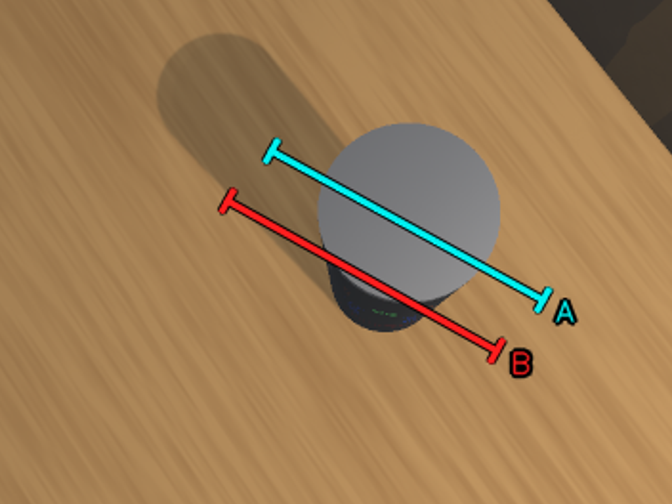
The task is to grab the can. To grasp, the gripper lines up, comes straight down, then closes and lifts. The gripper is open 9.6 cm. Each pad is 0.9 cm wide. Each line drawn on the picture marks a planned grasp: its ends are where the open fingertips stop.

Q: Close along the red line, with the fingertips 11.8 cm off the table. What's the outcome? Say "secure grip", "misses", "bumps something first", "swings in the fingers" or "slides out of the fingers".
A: slides out of the fingers
